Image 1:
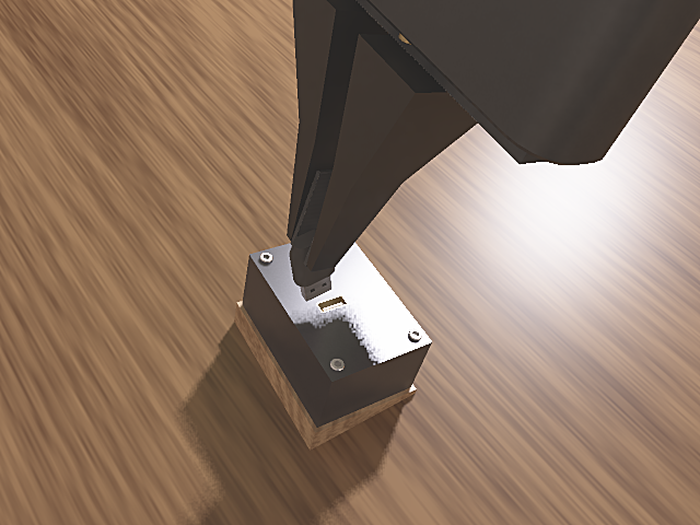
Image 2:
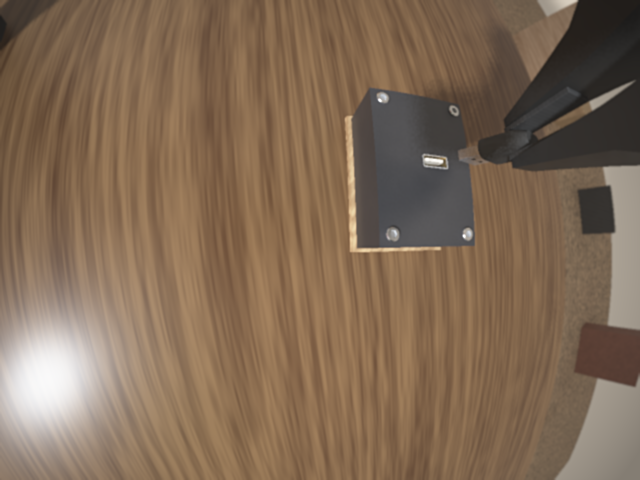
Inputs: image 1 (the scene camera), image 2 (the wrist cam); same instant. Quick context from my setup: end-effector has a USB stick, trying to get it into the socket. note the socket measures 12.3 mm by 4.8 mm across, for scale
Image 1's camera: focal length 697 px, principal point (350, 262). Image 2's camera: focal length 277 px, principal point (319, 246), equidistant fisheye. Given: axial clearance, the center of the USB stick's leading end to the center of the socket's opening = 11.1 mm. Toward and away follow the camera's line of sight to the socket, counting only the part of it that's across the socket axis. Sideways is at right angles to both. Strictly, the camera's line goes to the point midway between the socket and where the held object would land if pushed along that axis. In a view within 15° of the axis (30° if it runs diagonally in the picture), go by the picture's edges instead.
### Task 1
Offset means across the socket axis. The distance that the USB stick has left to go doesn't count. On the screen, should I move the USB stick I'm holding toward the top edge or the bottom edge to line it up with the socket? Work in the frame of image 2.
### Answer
top
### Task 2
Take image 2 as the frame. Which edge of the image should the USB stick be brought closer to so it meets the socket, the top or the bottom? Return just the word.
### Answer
top
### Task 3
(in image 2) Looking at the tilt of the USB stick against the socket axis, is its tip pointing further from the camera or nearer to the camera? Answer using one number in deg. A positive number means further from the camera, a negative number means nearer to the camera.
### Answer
-12
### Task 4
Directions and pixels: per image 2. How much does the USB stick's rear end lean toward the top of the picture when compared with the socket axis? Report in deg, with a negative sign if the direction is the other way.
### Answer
-9
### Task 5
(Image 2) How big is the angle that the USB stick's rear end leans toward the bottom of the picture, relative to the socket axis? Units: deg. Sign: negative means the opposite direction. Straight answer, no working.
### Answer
9
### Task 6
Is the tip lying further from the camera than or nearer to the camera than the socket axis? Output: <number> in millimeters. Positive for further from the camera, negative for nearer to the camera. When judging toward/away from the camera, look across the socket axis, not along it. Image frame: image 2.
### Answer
8.3
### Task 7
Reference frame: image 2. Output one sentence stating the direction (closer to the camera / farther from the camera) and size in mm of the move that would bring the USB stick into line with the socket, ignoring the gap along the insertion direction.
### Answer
Move it 8.3 mm closer to the camera.
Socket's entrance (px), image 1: (332, 303)
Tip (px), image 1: (316, 292)
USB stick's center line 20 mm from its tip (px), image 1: (312, 261)
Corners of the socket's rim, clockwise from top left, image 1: (316, 303), (341, 295), (347, 303), (322, 312)
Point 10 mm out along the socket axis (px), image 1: (336, 288)
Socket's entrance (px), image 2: (435, 161)
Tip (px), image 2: (466, 158)
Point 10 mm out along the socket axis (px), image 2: (447, 155)
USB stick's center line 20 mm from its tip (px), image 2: (504, 148)
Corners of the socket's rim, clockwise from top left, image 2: (423, 155), (445, 158), (447, 168), (424, 165)
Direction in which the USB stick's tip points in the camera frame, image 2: [-0.39, -0.02, 0.92]
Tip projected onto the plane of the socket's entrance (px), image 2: (452, 164)
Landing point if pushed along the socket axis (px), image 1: (312, 309)
